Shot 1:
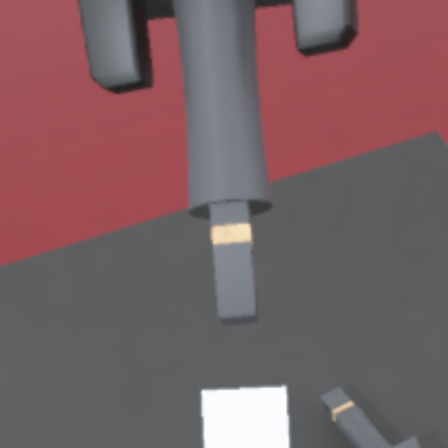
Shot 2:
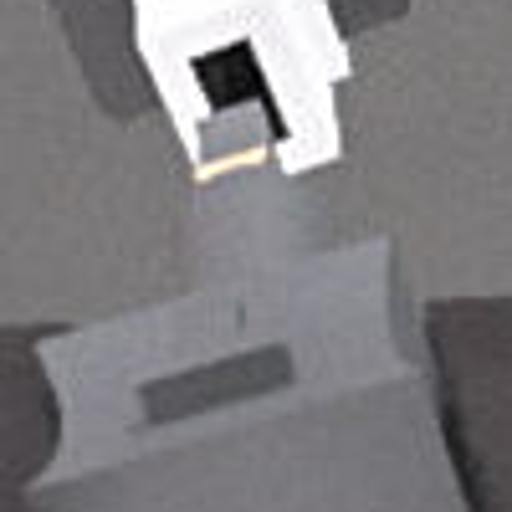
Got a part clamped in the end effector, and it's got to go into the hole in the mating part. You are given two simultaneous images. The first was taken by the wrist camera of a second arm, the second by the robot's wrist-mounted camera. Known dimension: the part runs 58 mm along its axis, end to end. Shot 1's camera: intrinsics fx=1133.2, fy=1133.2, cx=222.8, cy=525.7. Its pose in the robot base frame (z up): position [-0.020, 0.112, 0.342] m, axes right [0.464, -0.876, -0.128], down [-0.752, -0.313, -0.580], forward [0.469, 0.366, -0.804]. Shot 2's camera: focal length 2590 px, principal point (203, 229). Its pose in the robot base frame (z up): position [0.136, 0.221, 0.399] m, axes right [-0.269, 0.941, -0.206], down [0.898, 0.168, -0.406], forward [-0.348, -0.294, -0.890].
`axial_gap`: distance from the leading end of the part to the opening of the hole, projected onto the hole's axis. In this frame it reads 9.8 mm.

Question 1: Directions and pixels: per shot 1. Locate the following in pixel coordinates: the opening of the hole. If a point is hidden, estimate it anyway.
(243, 397)
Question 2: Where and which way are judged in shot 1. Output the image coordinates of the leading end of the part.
(239, 320)
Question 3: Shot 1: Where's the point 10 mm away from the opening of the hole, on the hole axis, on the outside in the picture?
(239, 318)
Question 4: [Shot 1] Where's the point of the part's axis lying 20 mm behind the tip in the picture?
(226, 160)
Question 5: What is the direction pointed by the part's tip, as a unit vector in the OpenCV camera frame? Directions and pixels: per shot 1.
[0.08, 0.99, 0.07]
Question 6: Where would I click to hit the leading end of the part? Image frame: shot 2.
(246, 163)
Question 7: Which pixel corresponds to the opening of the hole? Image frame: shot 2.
(240, 99)
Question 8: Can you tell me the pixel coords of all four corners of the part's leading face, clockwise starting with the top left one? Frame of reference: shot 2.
(197, 119), (258, 100), (295, 205), (235, 224)
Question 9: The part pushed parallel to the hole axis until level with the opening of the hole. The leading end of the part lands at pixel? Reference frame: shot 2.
(240, 98)
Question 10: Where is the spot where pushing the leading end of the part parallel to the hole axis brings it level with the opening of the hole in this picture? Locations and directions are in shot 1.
(243, 397)
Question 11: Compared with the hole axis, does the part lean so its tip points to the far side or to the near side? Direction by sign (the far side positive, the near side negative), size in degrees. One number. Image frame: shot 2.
5.6
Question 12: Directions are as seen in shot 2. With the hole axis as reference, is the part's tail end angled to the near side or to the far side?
Near side
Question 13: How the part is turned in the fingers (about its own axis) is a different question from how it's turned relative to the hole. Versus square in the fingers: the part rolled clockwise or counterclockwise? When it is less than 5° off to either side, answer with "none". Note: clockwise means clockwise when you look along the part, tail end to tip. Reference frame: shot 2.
Counterclockwise
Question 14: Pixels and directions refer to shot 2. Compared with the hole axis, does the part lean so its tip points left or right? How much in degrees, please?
0.0°
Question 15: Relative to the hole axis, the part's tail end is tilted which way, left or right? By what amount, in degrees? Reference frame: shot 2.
0.0°
